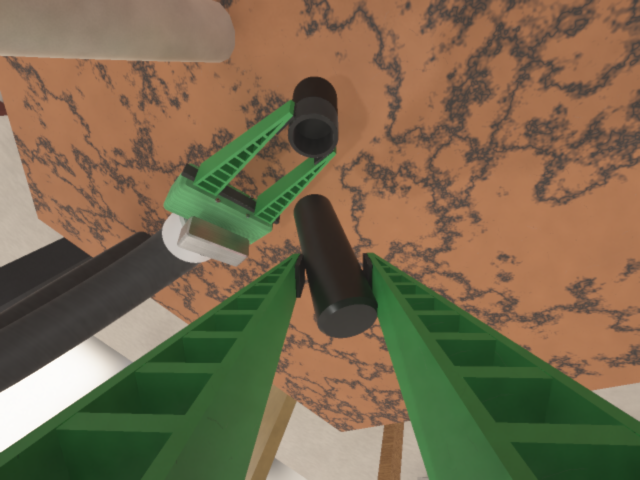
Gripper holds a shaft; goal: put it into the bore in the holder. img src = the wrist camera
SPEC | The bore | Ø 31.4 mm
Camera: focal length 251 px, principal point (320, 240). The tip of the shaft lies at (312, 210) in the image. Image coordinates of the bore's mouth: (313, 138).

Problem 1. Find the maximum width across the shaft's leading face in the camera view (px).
33 px

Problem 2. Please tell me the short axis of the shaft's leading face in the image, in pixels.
28 px

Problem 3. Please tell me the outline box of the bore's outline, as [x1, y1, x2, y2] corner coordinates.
[292, 118, 334, 154]

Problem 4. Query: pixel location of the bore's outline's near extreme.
(313, 118)

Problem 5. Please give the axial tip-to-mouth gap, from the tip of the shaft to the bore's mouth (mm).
59 mm

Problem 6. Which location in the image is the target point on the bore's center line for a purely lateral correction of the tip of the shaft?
(310, 197)

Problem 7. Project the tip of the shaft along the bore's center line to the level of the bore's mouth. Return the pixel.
(314, 151)

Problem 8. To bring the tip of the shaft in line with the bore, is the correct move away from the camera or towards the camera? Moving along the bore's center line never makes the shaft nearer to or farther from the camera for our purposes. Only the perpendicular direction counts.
Towards

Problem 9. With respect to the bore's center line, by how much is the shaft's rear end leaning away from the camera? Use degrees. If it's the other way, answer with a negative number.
-21

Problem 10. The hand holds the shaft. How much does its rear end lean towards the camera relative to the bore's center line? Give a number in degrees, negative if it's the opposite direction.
21

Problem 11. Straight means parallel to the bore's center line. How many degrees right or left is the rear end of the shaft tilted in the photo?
11° right.

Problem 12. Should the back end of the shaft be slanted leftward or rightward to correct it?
It should be slanted leftward.

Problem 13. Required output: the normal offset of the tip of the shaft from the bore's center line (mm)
13 mm
